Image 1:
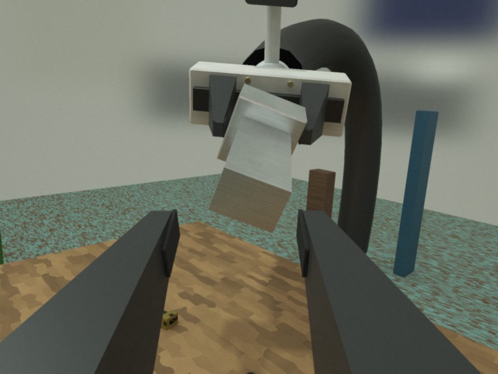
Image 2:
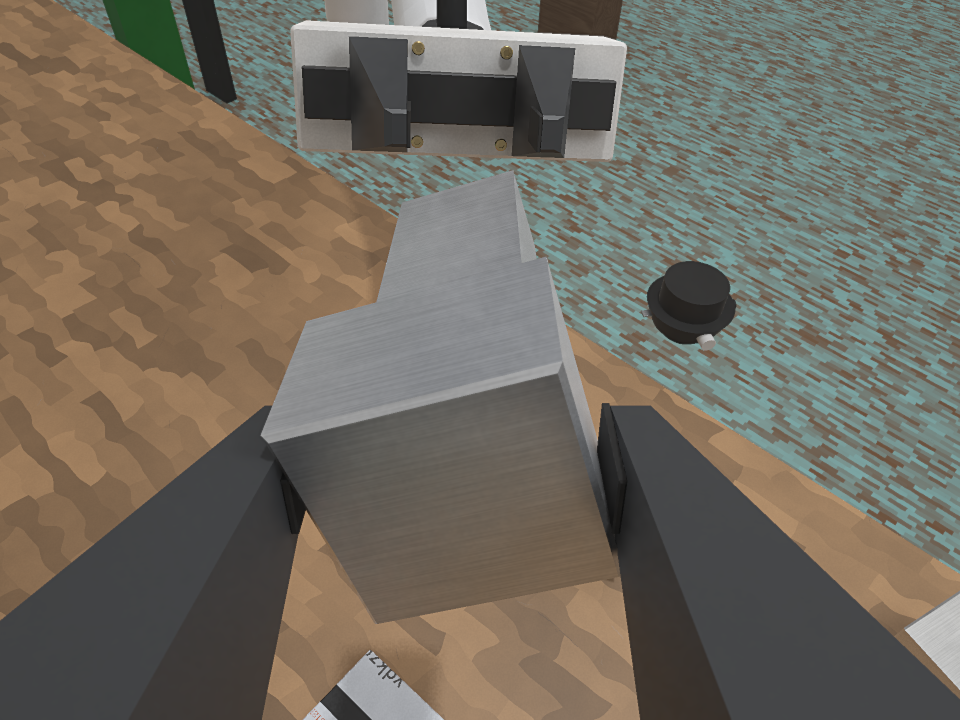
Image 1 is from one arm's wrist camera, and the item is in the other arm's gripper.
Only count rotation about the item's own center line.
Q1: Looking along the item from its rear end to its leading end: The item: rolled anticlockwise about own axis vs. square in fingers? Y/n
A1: yes
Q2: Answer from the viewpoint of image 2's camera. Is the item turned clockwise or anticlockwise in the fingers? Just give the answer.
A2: anticlockwise
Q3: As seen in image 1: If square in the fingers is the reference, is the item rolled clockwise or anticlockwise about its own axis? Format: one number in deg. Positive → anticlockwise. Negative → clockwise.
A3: -17
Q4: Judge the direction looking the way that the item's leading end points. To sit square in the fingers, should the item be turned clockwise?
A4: yes
